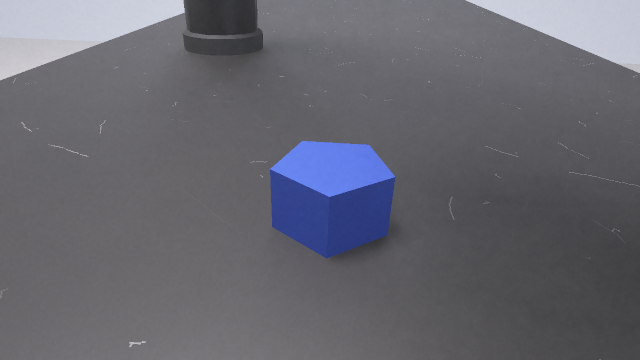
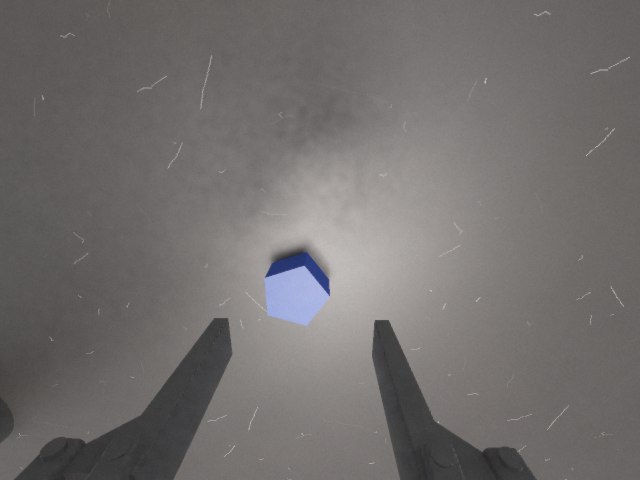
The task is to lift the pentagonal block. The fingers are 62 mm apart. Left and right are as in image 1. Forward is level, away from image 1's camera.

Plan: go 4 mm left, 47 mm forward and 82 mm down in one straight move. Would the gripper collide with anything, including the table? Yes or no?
Yes
